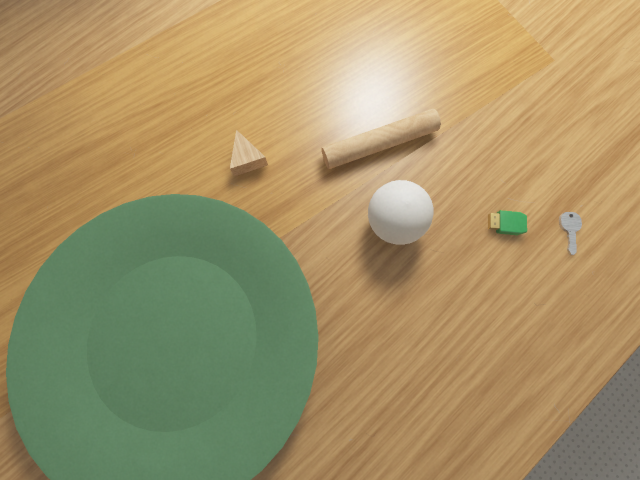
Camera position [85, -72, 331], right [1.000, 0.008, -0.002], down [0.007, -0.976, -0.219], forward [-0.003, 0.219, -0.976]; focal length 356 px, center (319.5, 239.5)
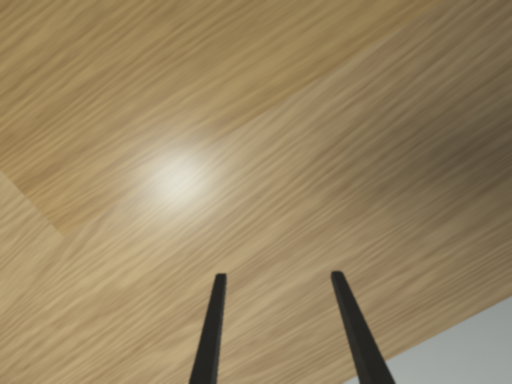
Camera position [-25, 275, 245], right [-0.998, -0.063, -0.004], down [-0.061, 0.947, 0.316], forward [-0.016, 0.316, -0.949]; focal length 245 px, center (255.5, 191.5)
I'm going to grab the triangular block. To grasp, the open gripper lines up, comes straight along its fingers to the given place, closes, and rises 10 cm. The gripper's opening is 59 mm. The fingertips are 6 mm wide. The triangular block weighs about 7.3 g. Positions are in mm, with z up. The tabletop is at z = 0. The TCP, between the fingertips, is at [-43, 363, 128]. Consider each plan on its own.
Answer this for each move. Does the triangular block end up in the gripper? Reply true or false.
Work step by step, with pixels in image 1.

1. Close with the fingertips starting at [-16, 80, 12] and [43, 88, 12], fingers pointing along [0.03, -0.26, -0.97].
Open fingertips: [217, 158] and [278, 151]
Their height above the table: 12 mm
Way in: clear.
The fingers overlap it by 8 mm from their tips.
Width at the pads: 27 mm
Once gripped, the pads press on it about 25° from head-on.
Weight: about 7.3 g
Center of mass: [245, 155]
The pads can hold that.
Answer: true

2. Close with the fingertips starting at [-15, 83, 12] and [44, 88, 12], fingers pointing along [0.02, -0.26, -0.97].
Open fingertips: [218, 155] and [279, 151]
Their height above the table: 12 mm
Way in: clear.
The fingers overlap it by 8 mm from their tips.
Width at the pads: 25 mm
Once gripped, the pads press on it about 25° from head-on.
Weight: about 7.3 g
Center of mass: [245, 155]
The pads can hold that.
Answer: true

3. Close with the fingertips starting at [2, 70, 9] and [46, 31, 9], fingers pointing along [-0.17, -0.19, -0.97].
Open fingertips: [236, 169] and [280, 208]
Their height above the table: 9 mm
Way in: a finger hits the triangular block at [233, 159].
Answer: false

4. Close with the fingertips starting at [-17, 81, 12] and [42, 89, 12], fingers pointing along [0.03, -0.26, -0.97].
Open fingertips: [216, 157] and [277, 150]
Their height above the table: 12 mm
Way in: clear.
The fingers overlap it by 7 mm from their tips.
Width at the pads: 26 mm
Once gripped, the pads press on it about 25° from head-on.
Weight: about 7.3 g
Center of mass: [245, 155]
The pads can hold that.
Answer: true

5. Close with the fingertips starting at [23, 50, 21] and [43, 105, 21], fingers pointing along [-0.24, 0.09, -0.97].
Open fingertips: [254, 185] and [278, 131]
Their height above the table: 21 mm
Way in: clear.
Between the pads: nothing. They close 2 mm short of it.
Answer: false
